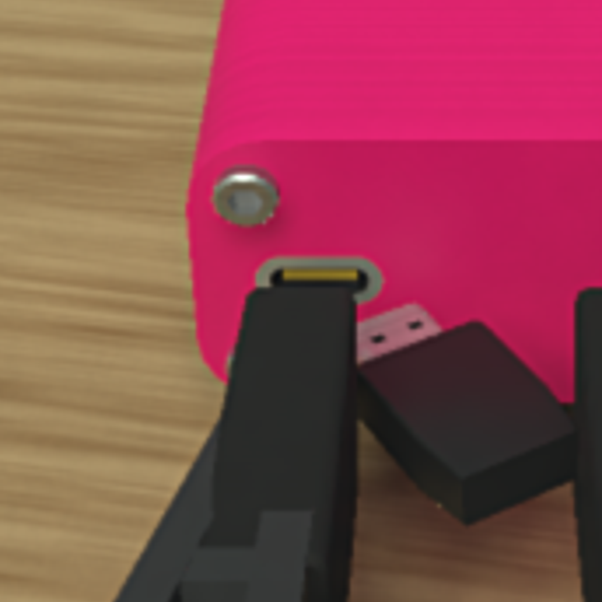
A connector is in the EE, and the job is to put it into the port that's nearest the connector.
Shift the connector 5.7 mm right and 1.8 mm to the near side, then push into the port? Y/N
No. That move goes the wrong way. Tilt the connector's tail end 29° left and 12° to the far side, pivoting on its leading end. Move the connector 5.7 mm left and 1.8 mm to the near side. Then push it straight in.
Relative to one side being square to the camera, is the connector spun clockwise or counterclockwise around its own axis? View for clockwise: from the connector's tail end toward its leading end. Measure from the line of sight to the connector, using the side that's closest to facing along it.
Clockwise
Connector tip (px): x=379, y=325
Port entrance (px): x=319, y=280
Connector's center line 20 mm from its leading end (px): x=495, y=448
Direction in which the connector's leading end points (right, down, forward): [-0.50, -0.28, 0.82]
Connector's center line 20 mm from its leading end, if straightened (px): x=370, y=503
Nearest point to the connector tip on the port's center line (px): x=316, y=306
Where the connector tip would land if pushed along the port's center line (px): x=381, y=299
